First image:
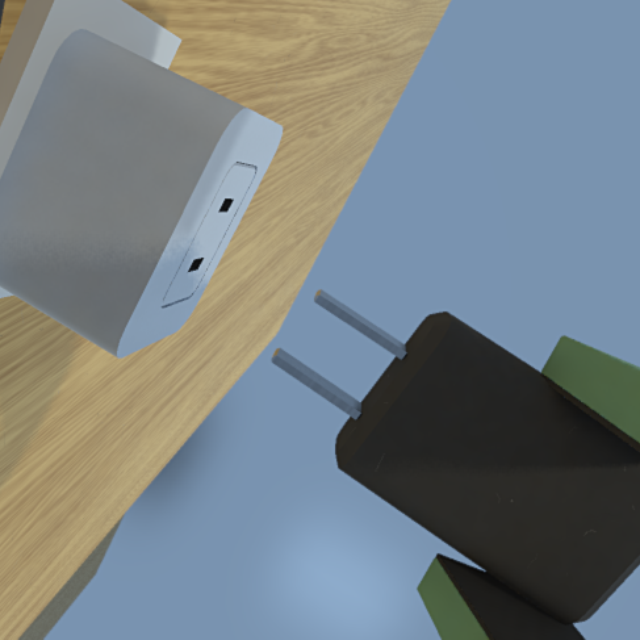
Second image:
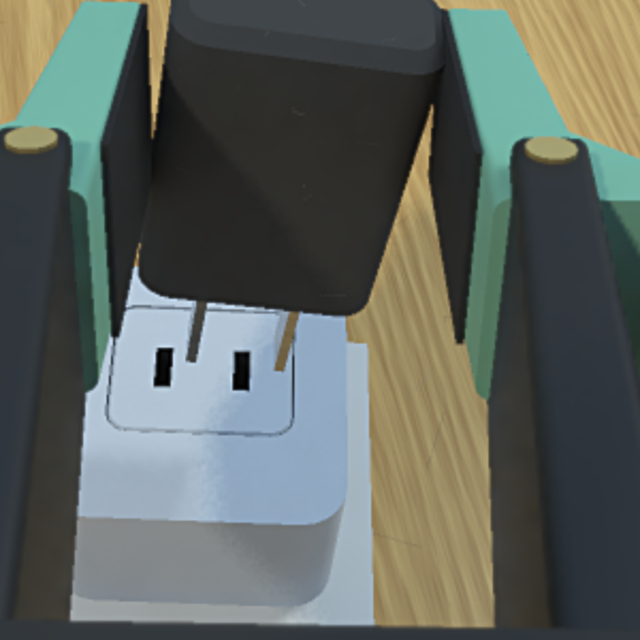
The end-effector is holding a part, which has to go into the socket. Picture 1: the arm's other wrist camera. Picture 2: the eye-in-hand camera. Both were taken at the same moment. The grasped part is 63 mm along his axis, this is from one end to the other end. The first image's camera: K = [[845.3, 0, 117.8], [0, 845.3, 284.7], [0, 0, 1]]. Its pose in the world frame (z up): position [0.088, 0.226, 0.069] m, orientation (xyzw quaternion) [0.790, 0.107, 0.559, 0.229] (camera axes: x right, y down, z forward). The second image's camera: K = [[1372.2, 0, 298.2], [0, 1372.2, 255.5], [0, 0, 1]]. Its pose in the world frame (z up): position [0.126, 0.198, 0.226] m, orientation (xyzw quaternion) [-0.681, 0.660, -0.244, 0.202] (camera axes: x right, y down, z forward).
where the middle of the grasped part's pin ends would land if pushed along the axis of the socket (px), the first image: [183, 262]
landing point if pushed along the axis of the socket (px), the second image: [231, 428]
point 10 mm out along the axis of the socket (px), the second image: [203, 335]
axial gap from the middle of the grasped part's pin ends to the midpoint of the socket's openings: 22 mm
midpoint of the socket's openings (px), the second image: [202, 368]
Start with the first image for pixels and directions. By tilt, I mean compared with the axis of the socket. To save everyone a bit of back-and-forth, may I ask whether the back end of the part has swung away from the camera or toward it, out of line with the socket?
Away
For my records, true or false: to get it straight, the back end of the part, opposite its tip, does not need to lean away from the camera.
True
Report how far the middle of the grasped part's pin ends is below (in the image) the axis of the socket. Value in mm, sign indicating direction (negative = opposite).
+7
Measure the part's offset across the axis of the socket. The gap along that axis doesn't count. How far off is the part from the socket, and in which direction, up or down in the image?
7 mm down
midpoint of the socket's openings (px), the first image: [211, 235]
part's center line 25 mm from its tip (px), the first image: [420, 409]
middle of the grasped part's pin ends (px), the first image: [294, 324]
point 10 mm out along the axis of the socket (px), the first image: [257, 260]
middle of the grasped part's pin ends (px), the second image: [235, 351]
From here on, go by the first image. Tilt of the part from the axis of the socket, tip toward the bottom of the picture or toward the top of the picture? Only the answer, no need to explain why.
up
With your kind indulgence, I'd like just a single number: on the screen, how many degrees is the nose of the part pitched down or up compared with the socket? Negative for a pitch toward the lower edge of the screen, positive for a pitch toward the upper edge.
+5.1°
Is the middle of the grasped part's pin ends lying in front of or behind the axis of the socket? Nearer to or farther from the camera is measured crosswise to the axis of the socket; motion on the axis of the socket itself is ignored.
in front
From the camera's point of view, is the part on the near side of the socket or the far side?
The near side.
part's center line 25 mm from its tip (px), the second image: [261, 234]
